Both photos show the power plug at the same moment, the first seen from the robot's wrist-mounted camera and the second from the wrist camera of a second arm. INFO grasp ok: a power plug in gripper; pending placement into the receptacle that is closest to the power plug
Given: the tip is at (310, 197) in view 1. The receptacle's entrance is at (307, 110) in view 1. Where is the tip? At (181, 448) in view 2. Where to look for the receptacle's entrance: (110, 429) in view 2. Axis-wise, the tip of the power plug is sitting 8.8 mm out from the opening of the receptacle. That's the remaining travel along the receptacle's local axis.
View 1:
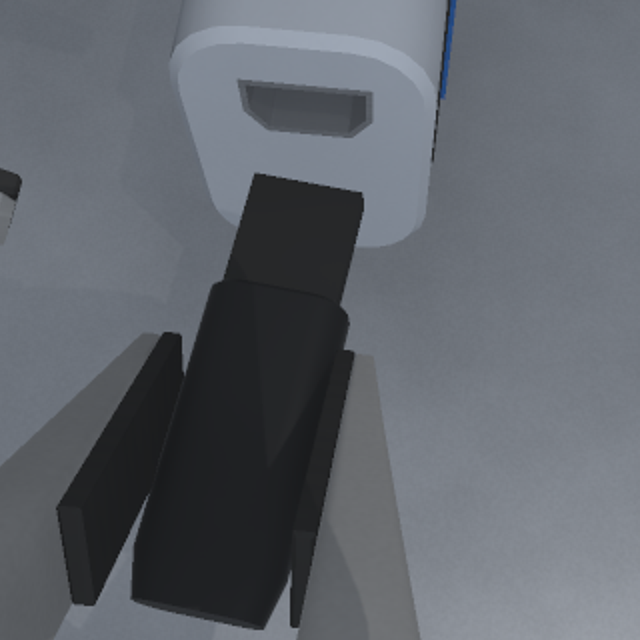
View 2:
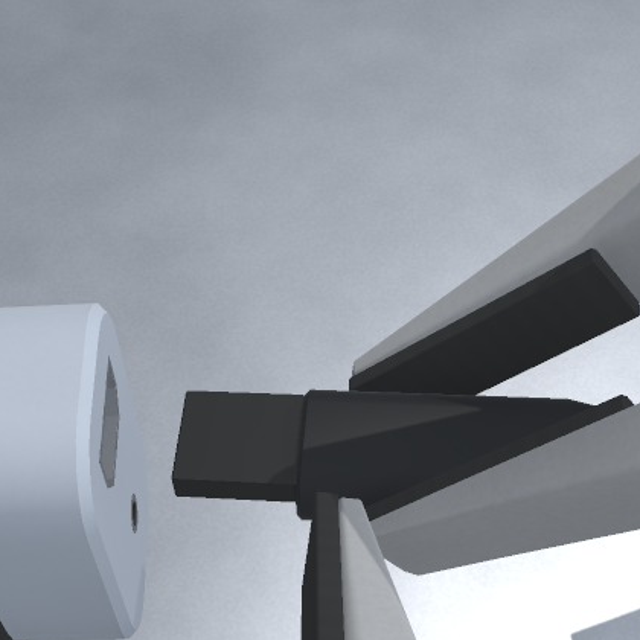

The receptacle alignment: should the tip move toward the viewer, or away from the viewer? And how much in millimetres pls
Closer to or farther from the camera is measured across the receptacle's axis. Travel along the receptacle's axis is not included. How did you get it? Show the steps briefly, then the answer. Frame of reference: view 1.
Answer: View 1: tip at (310, 197), receptacle at (307, 110)
View 2: tip at (181, 448), receptacle at (110, 429)
Let g be the gap along the axis, d the offset away from view 1's camera, and s the offset to the right in view 1
s ≈ 2.2 mm
In view 1 it looks 10.8 mm out along the axis: 0.8 g + 0.61 d - 0.01 s = 10.8
In view 2 it looks 3.0 mm across the axis (down is positive): 0.72 d - 0.69 s = 3.0
Solving: g = 8.7 mm, d = 6.3 mm
Final answer: toward, 6.3 mm
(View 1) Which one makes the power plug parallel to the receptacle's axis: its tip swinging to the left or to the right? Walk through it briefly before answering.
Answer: Tip at (310, 197)
50 mm back along its center line: (215, 550)
If it were straight, that would be at (257, 557)
The difference has a component of 43.0 px to the left
At about 8.46 px/mm, that's 43.0 / 8.46 = 5.1 mm
Its tail end leans asin(5.1 / 50) = 6° that way, so its tip points to the right
Final answer: left
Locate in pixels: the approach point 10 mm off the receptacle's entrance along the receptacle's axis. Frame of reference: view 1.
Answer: (297, 175)
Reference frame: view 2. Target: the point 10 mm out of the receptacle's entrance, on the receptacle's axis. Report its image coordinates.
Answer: (184, 426)
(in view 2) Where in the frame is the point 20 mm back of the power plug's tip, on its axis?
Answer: (325, 455)
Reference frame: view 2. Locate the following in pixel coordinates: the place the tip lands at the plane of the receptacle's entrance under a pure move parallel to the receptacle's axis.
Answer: (119, 451)
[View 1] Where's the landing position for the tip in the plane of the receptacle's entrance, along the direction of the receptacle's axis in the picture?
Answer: (318, 142)
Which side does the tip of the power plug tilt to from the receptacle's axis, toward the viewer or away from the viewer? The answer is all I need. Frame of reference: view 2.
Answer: away
